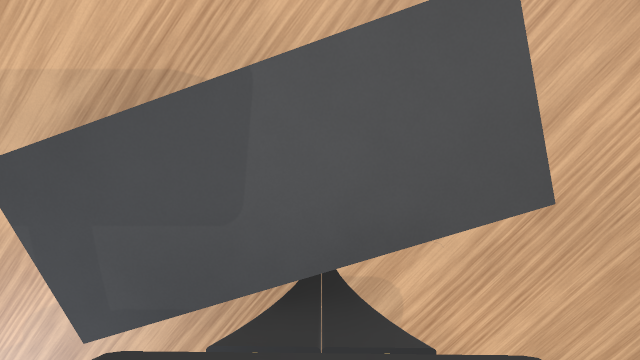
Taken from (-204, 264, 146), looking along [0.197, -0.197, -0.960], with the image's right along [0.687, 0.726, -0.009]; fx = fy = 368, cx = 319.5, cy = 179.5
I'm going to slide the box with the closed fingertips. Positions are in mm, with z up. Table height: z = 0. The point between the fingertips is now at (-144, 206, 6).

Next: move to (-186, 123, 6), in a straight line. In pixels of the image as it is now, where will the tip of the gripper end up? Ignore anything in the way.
(122, 325)

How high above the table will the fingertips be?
6 mm

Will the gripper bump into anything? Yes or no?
No

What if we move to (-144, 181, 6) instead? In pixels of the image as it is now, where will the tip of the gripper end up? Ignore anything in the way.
(280, 308)
